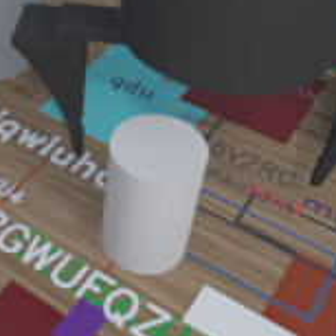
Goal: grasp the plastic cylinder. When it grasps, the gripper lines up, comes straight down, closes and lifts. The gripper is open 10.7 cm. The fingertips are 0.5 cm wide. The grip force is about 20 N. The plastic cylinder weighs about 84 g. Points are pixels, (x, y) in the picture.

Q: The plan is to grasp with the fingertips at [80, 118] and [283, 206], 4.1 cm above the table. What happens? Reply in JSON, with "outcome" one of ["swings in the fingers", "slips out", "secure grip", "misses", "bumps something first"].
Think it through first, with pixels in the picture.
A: Way in: clear.
The fingers overlap it by 2.5 cm from their tips.
They meet a corner or a slope.
That's too steep for friction to hold.
Answer: {"outcome": "slips out"}
